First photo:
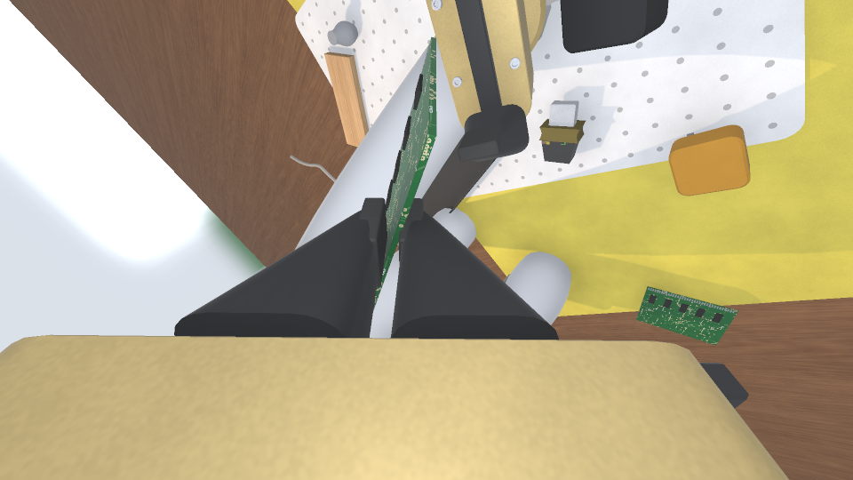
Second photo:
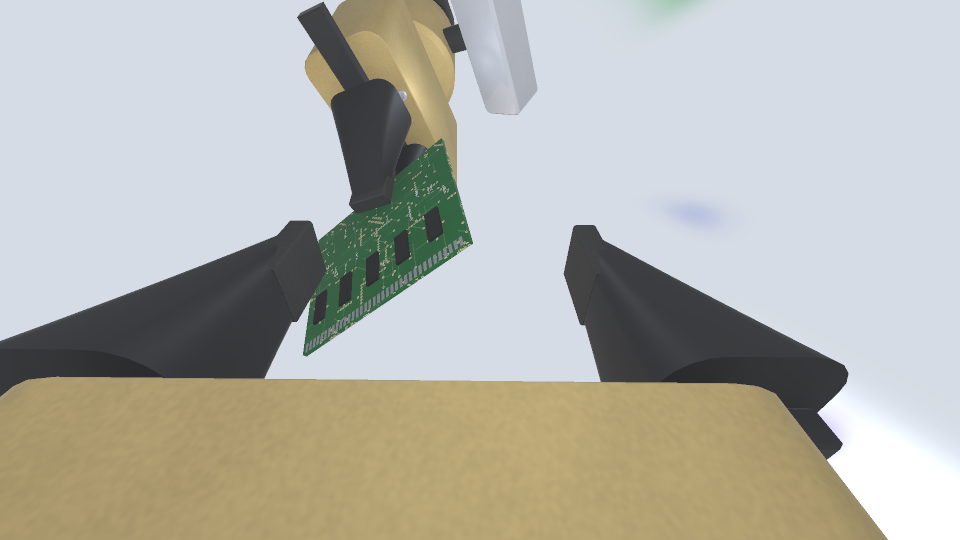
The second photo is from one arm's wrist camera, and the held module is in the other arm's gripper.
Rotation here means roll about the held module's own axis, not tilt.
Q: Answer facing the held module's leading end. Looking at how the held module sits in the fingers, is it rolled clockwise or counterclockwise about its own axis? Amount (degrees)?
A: Counterclockwise, 16°

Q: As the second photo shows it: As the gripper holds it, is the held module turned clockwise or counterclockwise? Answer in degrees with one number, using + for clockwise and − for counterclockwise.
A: -16

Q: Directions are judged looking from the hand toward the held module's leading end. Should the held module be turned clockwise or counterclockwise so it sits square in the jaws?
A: Counterclockwise
